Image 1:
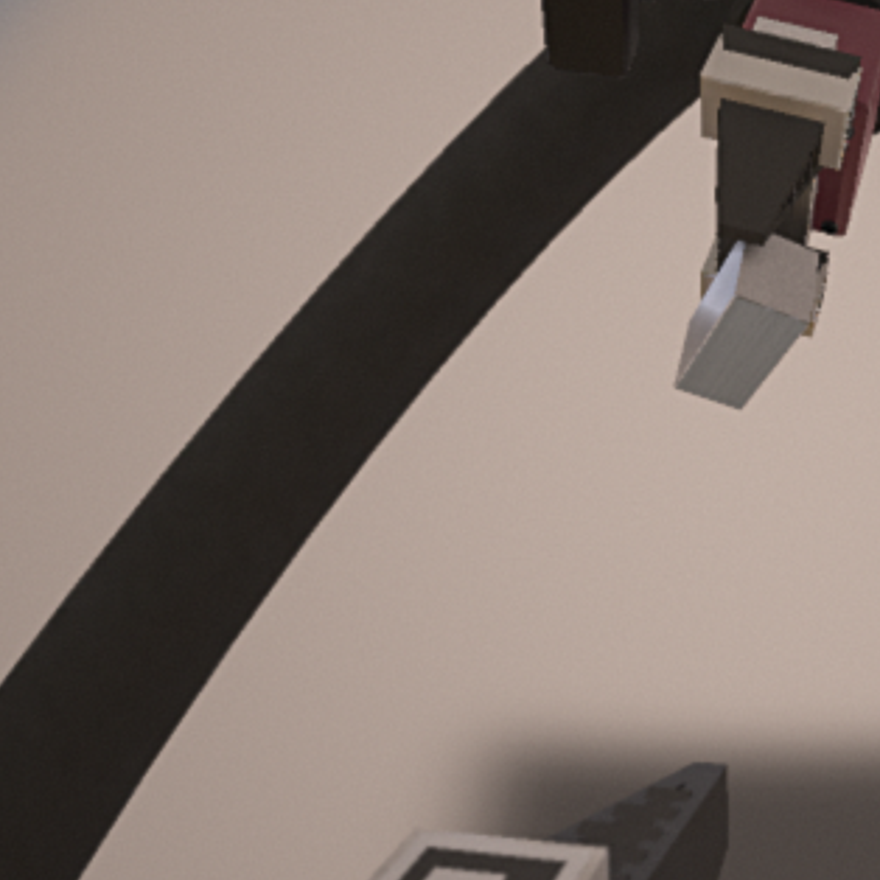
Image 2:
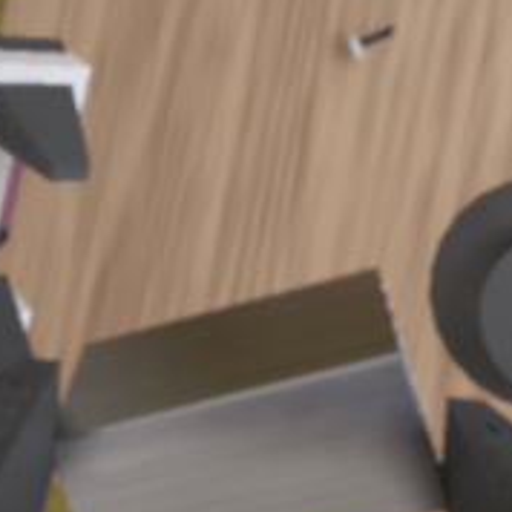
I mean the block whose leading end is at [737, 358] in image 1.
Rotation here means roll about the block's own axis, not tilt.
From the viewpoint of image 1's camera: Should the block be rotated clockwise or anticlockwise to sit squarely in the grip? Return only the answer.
Anticlockwise
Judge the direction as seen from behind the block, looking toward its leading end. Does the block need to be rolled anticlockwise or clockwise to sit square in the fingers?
Clockwise
